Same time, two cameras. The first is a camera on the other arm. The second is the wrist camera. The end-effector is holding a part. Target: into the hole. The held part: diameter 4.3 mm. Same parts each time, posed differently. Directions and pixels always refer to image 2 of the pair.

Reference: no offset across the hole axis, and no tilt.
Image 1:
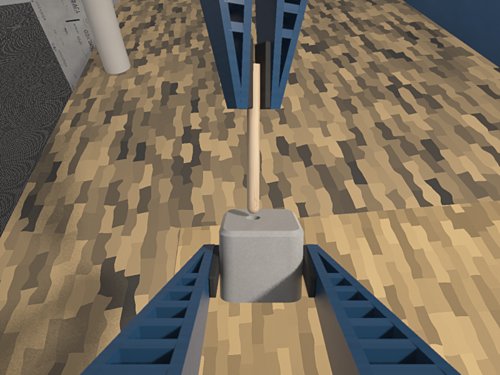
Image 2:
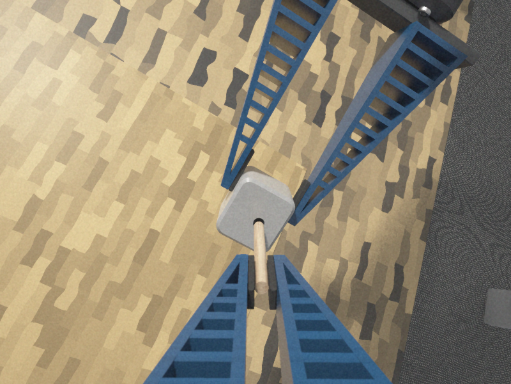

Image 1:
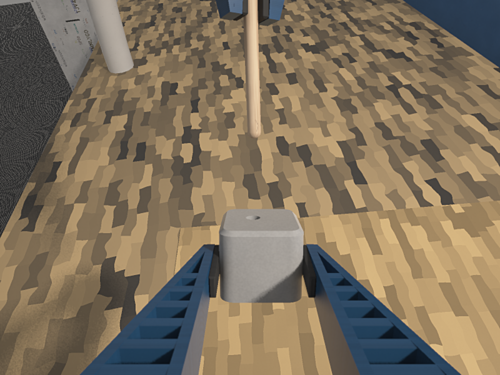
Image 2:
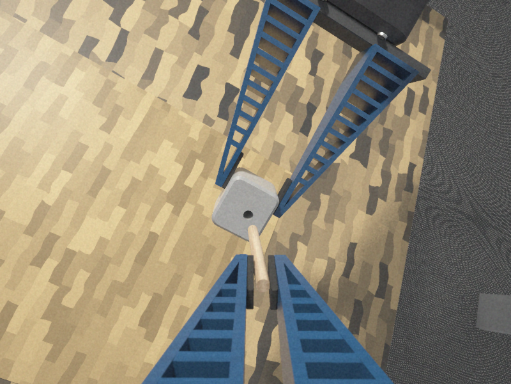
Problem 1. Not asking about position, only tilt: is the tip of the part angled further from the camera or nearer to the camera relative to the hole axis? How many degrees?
1° further

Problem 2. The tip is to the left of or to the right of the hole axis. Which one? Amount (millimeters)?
2 mm right

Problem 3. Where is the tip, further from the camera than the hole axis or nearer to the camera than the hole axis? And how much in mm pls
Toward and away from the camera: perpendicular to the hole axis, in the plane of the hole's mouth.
3 mm nearer

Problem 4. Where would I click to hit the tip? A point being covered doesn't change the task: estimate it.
(252, 228)

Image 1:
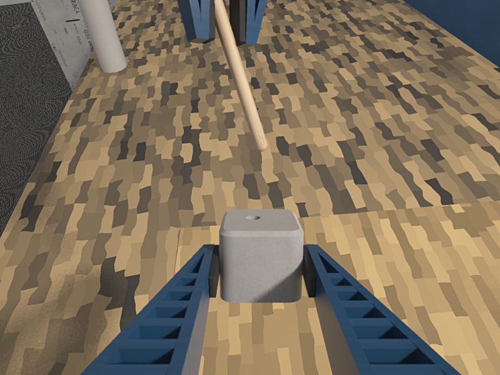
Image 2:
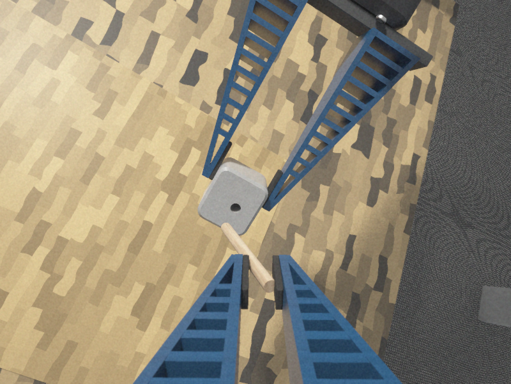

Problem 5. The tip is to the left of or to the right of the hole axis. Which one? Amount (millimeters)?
4 mm left

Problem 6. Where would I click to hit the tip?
(224, 225)

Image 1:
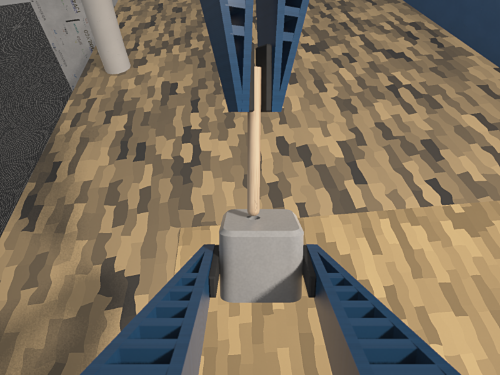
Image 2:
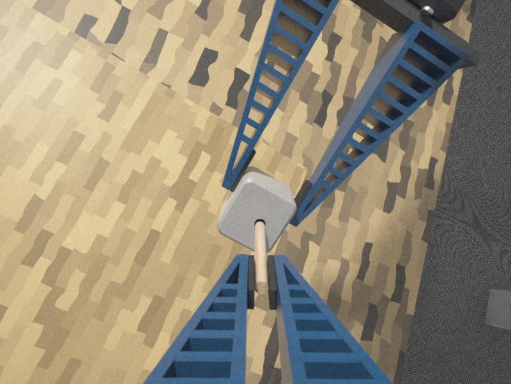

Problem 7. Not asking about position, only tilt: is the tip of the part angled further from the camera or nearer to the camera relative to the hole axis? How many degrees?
0°

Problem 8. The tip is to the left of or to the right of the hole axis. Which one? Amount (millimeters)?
0 mm

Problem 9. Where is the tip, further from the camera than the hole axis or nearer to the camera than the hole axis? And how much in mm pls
0 mm

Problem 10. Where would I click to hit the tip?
(259, 224)

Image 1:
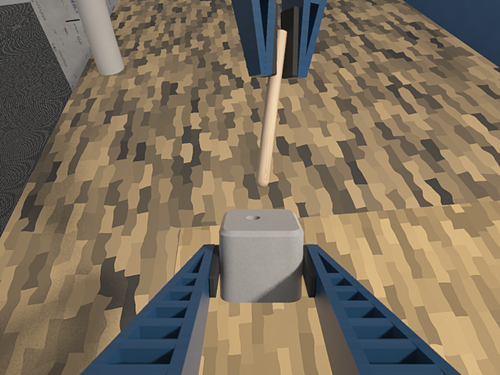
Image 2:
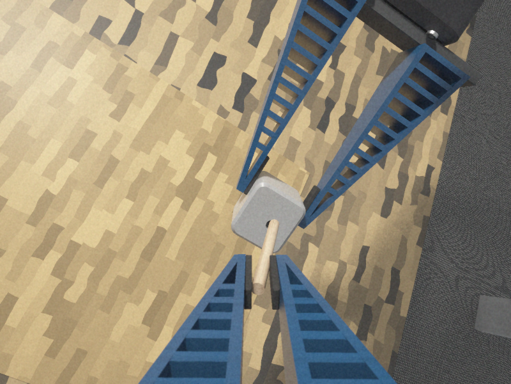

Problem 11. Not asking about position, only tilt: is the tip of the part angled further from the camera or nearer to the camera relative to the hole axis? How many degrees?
1° nearer

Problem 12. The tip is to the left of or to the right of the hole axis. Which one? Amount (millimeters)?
2 mm right

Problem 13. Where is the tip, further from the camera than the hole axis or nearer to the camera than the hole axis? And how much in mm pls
6 mm nearer

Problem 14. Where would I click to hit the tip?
(274, 222)
